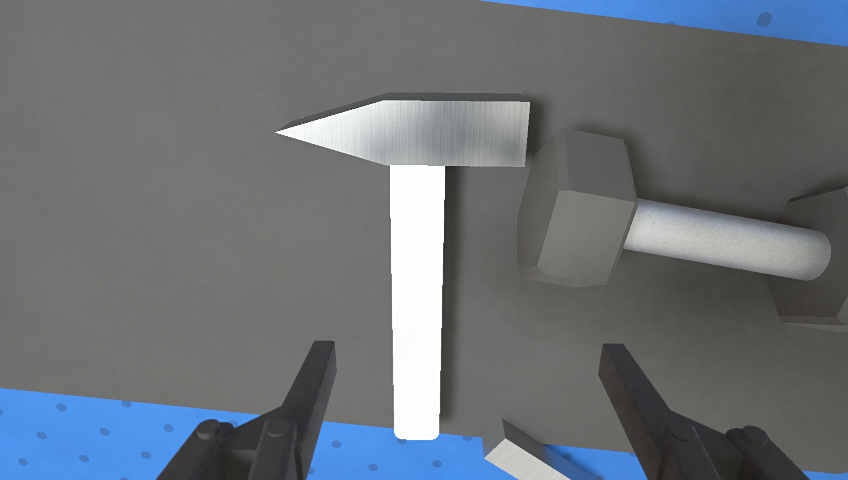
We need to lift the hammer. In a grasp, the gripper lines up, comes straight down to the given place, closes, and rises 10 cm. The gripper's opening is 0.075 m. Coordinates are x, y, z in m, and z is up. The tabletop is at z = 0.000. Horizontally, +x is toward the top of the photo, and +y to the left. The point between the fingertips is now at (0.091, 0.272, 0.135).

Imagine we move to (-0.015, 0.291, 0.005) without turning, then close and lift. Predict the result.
It swings in the fingers, since they grip too far from its center of mass.

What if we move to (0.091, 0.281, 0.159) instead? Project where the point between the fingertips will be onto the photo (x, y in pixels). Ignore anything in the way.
(438, 415)

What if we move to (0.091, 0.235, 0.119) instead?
(584, 328)

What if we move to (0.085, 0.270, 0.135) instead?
(475, 377)

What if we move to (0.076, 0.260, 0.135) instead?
(508, 401)

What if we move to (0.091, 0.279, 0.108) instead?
(443, 309)

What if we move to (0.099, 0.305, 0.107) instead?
(363, 288)

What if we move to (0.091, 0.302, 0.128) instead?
(367, 343)

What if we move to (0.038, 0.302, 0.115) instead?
(376, 450)
